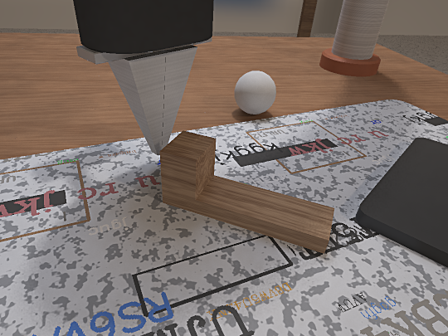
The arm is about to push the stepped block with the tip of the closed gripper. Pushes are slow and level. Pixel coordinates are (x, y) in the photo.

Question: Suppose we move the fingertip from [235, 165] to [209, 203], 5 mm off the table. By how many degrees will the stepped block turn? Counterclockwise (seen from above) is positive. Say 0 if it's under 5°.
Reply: 33
